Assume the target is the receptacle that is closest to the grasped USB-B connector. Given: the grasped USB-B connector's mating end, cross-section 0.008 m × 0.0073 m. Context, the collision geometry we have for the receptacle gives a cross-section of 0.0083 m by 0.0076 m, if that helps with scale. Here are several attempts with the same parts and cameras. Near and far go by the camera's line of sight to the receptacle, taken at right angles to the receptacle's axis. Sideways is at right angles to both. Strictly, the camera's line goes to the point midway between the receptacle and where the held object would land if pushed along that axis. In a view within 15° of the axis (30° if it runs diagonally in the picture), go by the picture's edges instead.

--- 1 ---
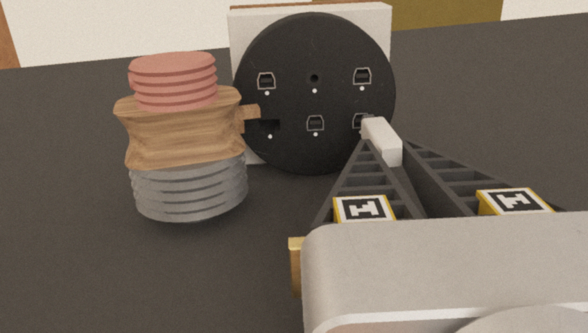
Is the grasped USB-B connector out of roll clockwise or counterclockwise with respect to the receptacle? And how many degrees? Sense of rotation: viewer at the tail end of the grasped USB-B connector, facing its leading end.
2° counterclockwise

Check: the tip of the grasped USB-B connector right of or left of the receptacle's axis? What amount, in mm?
3 mm right
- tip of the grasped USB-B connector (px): (367, 120)
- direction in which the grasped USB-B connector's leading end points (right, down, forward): [-0.06, -0.42, 0.90]

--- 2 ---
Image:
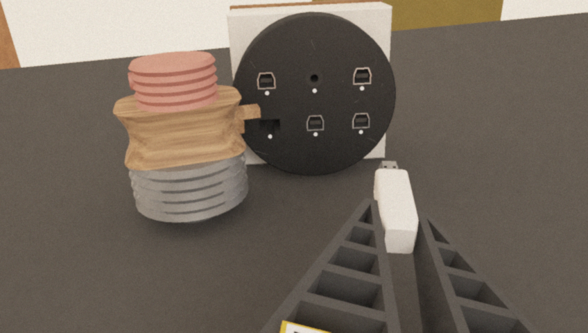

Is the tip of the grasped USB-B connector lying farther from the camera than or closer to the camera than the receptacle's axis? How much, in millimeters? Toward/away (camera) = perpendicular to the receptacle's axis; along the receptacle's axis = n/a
2 mm closer

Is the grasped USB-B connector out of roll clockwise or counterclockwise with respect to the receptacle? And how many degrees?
1° clockwise

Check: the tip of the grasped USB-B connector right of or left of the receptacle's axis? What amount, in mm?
1 mm right
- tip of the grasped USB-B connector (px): (388, 168)
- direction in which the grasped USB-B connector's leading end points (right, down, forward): [0.13, -0.45, 0.88]

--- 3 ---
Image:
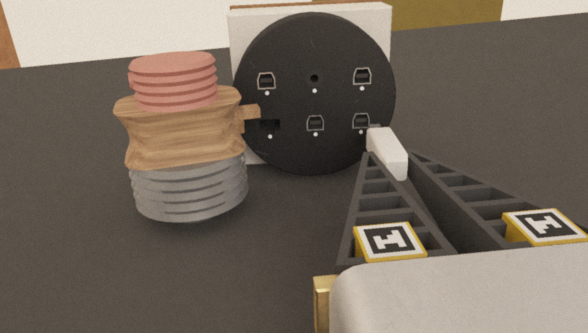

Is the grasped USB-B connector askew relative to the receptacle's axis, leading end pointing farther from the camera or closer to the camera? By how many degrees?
0°

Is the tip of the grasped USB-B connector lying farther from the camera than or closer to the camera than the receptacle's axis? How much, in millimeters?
3 mm farther

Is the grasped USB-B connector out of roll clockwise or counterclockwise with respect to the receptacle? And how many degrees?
0°

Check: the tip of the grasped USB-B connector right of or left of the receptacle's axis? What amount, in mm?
3 mm right
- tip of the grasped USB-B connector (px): (373, 130)
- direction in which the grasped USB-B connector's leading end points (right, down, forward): [-0.02, -0.42, 0.91]
